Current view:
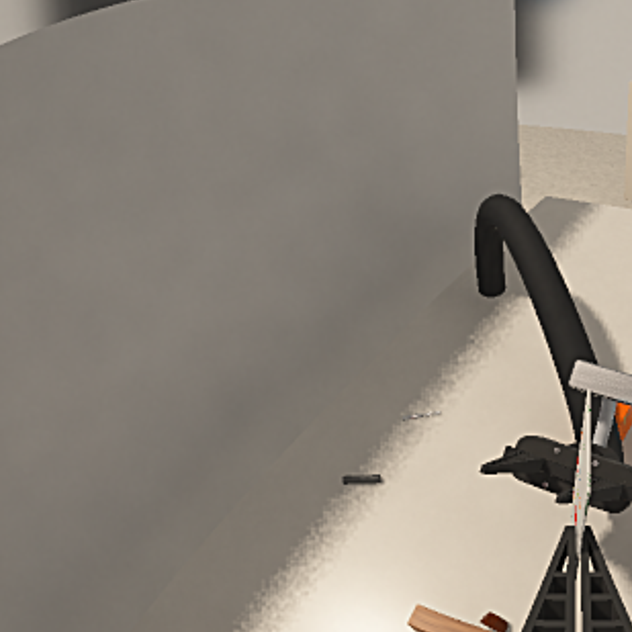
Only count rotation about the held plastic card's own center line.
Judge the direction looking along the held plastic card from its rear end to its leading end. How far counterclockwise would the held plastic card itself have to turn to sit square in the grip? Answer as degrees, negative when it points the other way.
6.8
